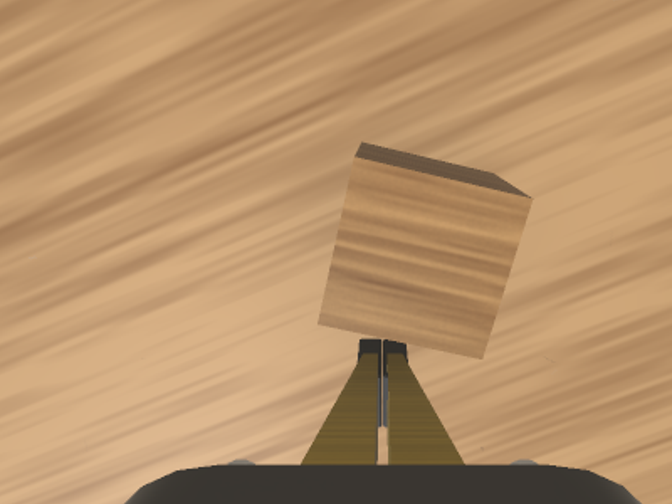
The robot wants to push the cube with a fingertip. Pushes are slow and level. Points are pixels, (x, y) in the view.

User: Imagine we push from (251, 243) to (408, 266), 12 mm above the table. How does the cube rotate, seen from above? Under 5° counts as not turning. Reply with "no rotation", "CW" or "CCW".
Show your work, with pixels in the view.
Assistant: In the view, it goes mostly right.
The center of mass is at (415, 239). Projected to the push's height, it's at (414, 234).
The push's line passes below the center of mass.
Pushing right, below the center of mass, turns it counterclockwise.
Answer: CCW
